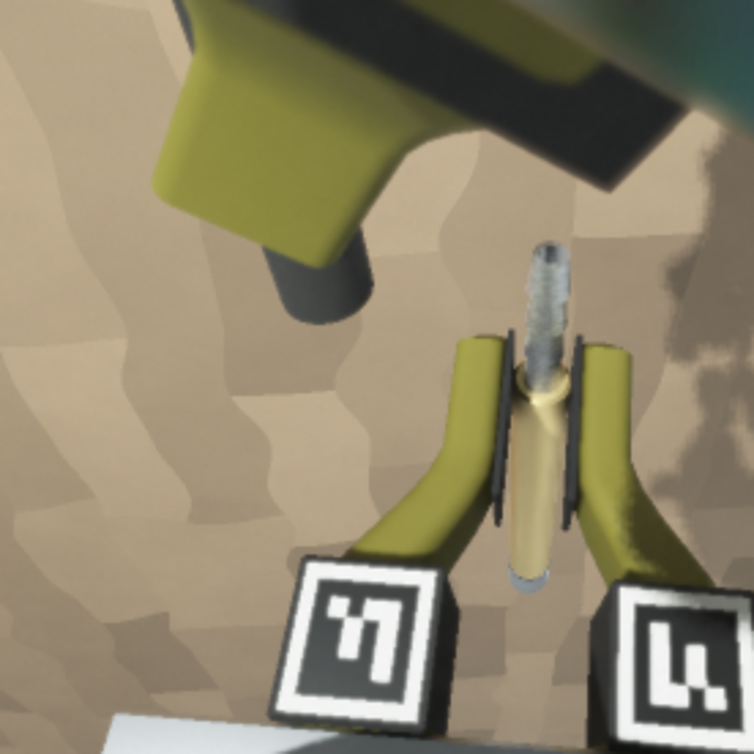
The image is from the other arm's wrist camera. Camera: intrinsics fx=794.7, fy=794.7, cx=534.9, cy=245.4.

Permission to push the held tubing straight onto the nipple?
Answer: Not yet. Tilt the held tubing's rear end 3° to the near side, pivoting on its leading end. Move the held tubing 28 mm right and 3 mm to the far side. Then push it straight on.
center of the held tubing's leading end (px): (328, 290)
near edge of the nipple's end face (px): (554, 268)
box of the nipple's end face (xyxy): [532, 240, 569, 268]
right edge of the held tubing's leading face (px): (374, 285)
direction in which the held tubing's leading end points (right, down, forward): [0.00, 0.69, 0.72]
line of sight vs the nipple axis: 41°
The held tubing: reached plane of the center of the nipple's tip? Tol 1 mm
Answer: yes
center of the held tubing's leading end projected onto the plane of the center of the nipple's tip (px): (328, 292)
